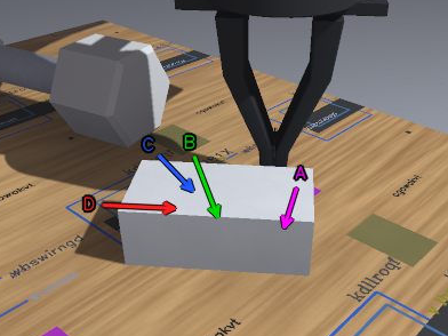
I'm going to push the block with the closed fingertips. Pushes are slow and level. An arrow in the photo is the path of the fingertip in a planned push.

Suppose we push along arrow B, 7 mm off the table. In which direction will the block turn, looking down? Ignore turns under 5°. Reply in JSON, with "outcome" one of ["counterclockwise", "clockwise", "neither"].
{"outcome": "neither"}

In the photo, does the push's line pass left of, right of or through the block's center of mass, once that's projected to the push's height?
Through it

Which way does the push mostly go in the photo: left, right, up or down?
down

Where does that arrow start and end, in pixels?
From (194, 157) to (217, 216)
